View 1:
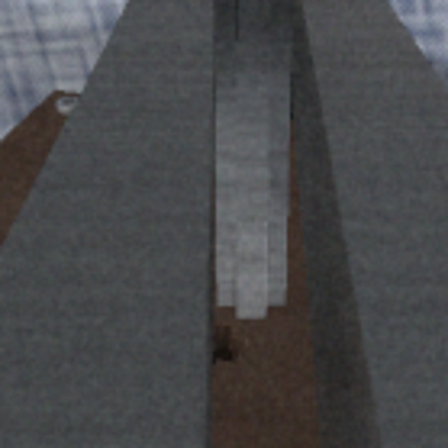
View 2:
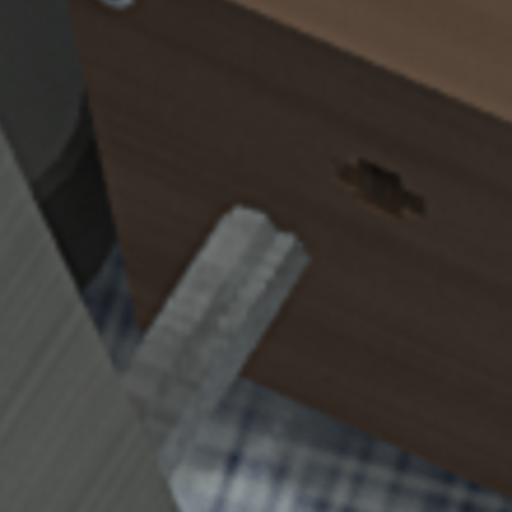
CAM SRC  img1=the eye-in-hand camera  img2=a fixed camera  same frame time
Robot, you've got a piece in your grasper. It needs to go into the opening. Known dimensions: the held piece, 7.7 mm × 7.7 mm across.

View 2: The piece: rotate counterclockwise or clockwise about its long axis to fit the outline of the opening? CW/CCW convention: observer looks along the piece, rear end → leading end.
Clockwise
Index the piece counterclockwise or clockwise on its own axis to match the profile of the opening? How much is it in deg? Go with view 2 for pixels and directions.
Clockwise, 21°
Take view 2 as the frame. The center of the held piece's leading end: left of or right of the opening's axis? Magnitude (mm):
Left, 6.2 mm
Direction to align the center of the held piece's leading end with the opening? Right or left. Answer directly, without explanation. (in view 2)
Right
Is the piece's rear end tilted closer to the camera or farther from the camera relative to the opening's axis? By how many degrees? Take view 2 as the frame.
Farther, 1°
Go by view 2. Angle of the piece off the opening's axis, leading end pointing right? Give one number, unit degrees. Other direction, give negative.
3
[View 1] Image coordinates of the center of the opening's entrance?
(207, 343)
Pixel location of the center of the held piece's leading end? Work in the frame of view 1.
(250, 300)
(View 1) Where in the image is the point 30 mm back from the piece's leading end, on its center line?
(253, 62)
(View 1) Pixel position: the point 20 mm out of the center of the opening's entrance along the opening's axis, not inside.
(196, 197)
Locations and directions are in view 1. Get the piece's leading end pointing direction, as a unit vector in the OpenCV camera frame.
[-0.01, 0.91, 0.41]
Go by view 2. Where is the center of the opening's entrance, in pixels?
(377, 189)
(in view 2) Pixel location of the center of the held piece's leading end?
(270, 232)
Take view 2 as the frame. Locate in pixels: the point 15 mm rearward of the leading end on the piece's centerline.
(179, 373)
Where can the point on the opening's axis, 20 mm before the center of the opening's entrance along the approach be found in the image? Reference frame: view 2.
(270, 381)
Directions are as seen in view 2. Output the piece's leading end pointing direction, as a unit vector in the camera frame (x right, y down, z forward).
[0.49, -0.82, 0.30]
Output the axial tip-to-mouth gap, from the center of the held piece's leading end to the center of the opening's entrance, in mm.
8.0 mm
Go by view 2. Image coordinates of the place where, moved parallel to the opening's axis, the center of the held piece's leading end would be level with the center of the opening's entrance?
(313, 156)
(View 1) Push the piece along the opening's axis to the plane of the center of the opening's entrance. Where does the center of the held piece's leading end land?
(254, 357)
